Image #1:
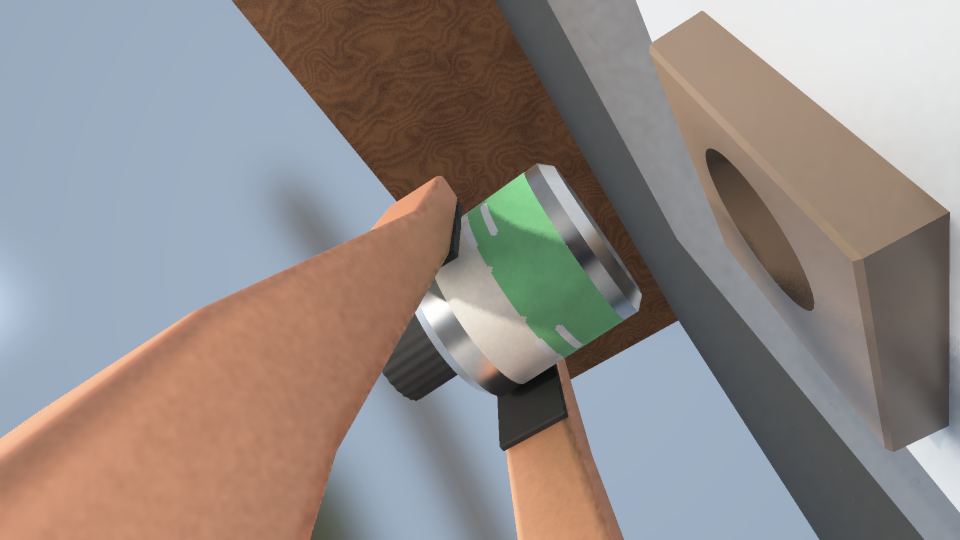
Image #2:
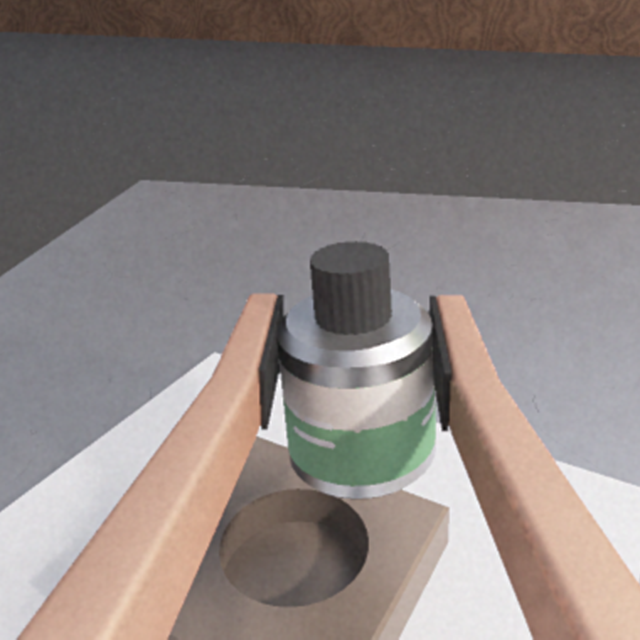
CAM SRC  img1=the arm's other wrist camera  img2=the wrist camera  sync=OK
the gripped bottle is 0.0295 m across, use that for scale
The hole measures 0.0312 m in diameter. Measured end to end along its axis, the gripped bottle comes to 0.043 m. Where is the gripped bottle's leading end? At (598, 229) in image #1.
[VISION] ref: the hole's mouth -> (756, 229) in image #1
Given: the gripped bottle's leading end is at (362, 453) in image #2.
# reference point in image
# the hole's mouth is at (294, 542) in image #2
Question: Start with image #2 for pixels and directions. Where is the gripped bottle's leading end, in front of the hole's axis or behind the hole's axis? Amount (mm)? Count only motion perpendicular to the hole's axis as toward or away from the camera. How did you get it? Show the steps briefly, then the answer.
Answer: Image #2: leading end at (362, 453), hole at (294, 542)
Image #1: leading end at (598, 229), hole at (756, 229)
Let g be the gap along the axis, d the offset away from image #2's camera, and s the offset to the right in image #2
s ≈ 14.1 mm
In image #2 it looks 14.8 mm out along the axis: 0.72 g + 0.69 d - 0.04 s = 14.8
In image #1 it looks 20.6 mm out along the axis: 0.98 g + 0.17 d - 0.07 s = 20.6
Solving: g = 22.2 mm, d = -0.9 mm
So: In front, 0.9 mm
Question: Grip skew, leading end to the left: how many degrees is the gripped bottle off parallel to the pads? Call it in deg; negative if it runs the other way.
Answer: -4
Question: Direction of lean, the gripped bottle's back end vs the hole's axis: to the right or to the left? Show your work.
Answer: Leading end at (362, 453)
30 mm back along its center line: (353, 317)
If it were straight, that would be at (363, 317)
The difference has a component of 9.8 px to the left
At about 5.28 px/mm, that's 9.8 / 5.28 = 1.9 mm
Its back end leans asin(1.9 / 30) = 4° that way, so its leading end points to the right
So: Left
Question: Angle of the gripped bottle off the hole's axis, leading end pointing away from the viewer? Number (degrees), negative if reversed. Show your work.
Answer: If it were straight, the gripped bottle would be seen about 52° from end-on
It's seen about 52° from end-on
Its back end leans 52 - 52 = 0°
So: 0
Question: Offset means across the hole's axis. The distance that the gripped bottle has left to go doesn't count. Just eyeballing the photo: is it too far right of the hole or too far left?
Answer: It's too far right.
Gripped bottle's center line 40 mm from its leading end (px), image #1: (408, 357)
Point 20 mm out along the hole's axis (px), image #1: (649, 289)
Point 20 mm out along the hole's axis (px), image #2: (292, 460)
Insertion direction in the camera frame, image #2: [0.00, 0.96, 0.26]
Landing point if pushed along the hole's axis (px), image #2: (362, 543)
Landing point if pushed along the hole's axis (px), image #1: (719, 157)
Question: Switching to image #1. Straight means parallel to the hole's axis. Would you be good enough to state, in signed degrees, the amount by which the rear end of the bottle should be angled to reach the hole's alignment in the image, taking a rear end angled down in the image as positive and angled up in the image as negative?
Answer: -3°
